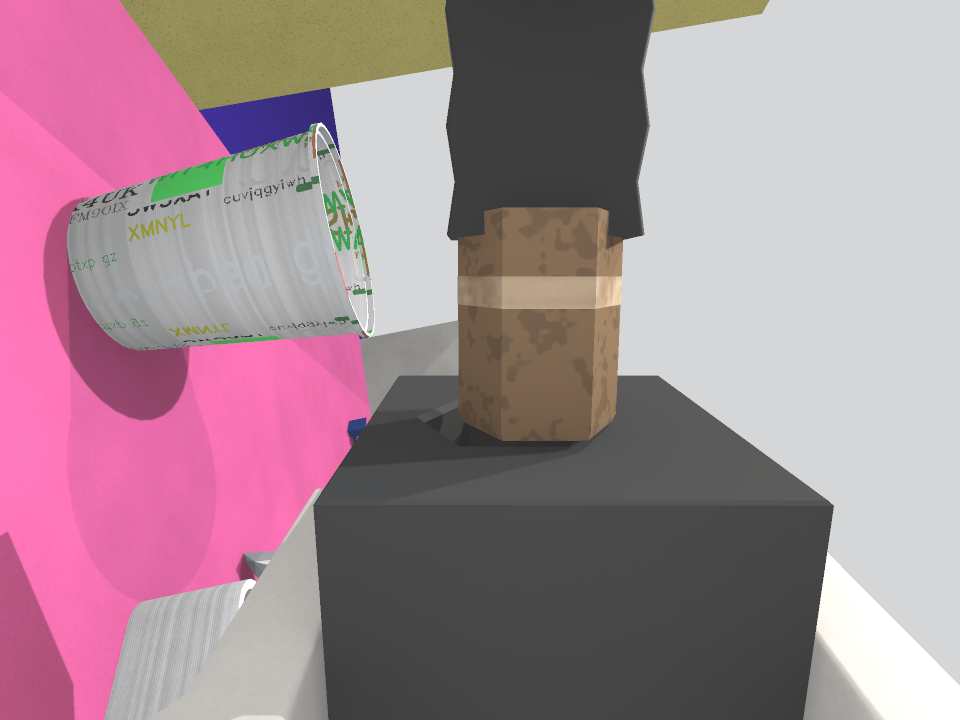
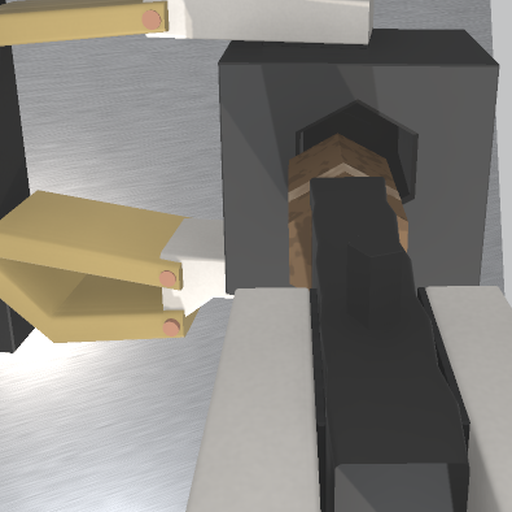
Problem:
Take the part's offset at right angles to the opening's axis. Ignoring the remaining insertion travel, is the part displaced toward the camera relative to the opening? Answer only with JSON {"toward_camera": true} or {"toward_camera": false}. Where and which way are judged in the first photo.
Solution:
{"toward_camera": true}
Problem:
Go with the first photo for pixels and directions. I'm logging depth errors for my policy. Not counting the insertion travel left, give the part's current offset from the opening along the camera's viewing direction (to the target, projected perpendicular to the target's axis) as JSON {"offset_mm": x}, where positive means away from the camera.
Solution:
{"offset_mm": -3.7}
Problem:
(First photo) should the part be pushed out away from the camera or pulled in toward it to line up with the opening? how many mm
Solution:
pushed out away from the camera, 3.7 mm
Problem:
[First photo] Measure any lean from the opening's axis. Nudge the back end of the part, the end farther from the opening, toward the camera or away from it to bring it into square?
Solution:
Toward the camera
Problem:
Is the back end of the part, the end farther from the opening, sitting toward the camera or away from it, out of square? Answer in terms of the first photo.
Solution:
Away from it
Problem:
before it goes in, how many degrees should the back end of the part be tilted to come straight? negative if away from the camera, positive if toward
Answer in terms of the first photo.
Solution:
+3°
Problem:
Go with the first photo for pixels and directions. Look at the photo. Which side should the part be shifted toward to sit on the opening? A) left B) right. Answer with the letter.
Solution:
A
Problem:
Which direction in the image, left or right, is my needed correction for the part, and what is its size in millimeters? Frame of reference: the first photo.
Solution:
Left, 4.2 mm
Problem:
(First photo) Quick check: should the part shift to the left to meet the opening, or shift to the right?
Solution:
It should shift to the left.
